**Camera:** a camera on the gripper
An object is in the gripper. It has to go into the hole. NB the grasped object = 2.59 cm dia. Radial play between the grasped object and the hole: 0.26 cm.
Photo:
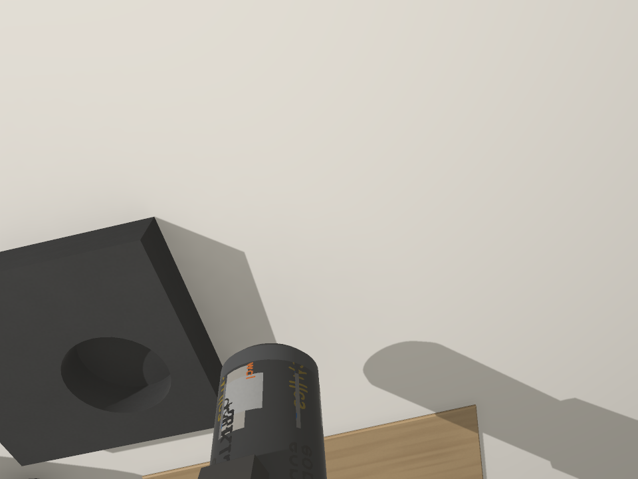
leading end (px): [270, 368]
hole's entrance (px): [116, 377]
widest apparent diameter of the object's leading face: 81 px
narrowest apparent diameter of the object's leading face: 47 px
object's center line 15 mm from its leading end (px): [269, 421]
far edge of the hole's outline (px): [111, 411]
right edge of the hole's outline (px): [170, 386]
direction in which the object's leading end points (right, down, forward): [-0.07, -0.63, 0.77]
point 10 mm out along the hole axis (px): [104, 404]
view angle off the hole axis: 49.5°
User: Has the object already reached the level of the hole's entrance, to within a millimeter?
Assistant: no
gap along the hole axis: 9 mm
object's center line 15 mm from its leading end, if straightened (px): [268, 414]
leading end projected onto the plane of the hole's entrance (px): [271, 344]
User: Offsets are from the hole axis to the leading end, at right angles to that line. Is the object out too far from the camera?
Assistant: No
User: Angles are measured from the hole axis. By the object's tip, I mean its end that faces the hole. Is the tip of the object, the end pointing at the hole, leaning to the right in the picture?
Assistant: No
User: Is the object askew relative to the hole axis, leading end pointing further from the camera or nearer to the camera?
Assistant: nearer
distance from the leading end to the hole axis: 47 mm
